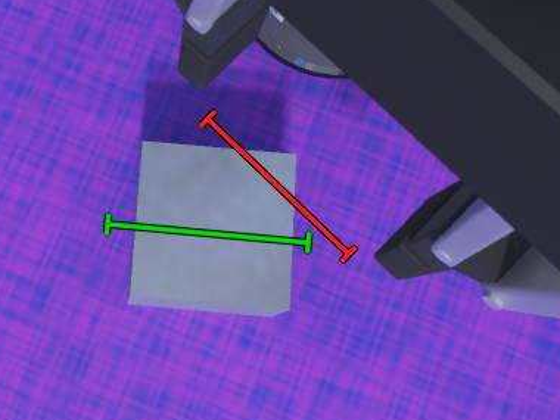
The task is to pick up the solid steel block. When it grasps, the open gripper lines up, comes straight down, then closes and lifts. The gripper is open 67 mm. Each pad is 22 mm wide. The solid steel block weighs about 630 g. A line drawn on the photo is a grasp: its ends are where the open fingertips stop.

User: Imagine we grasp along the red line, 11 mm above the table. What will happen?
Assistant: It slips out as the fingers close.
